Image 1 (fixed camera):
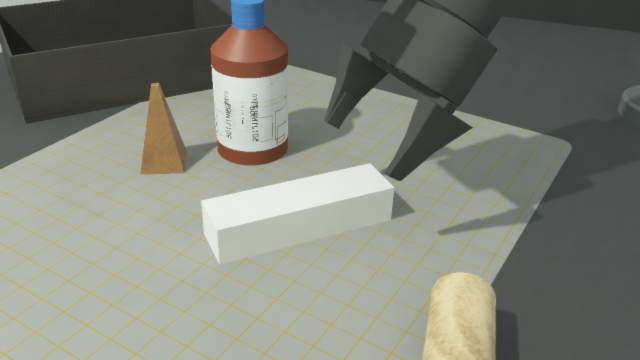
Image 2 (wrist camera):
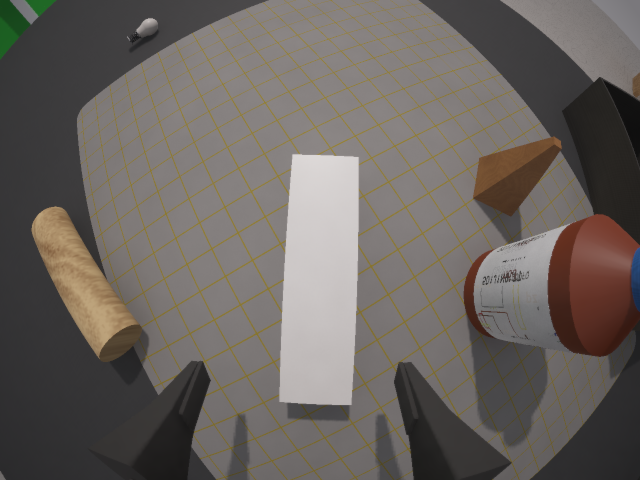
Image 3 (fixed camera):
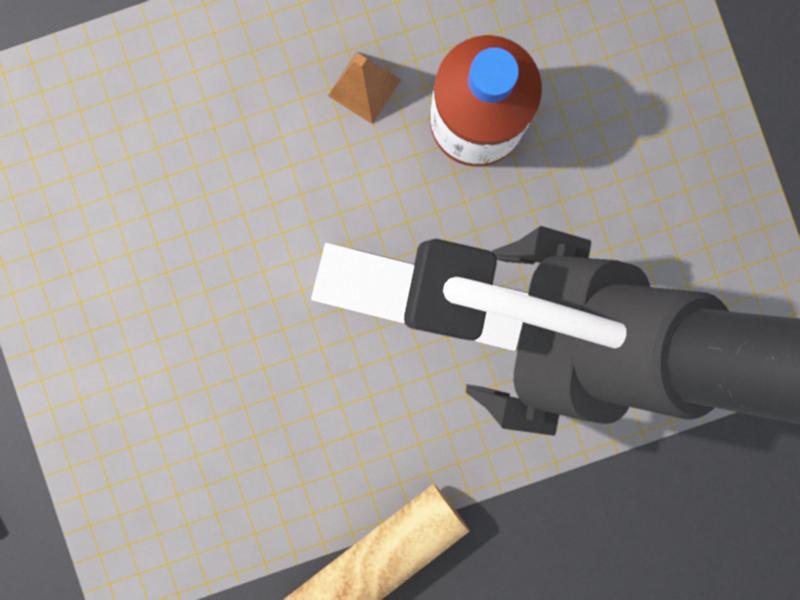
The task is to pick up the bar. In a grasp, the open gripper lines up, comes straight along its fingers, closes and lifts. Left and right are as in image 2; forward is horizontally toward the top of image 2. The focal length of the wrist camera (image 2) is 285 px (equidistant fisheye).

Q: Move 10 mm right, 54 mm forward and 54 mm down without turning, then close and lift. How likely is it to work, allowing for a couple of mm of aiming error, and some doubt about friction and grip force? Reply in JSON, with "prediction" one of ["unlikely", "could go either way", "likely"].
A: {"prediction": "likely"}

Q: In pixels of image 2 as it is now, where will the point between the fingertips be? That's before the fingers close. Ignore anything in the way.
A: (322, 265)

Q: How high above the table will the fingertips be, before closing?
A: 11 mm

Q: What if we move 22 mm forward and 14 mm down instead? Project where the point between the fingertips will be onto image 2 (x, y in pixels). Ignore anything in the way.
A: (301, 323)

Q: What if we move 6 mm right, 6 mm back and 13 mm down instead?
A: (314, 380)

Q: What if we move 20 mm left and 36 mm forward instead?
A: (254, 293)
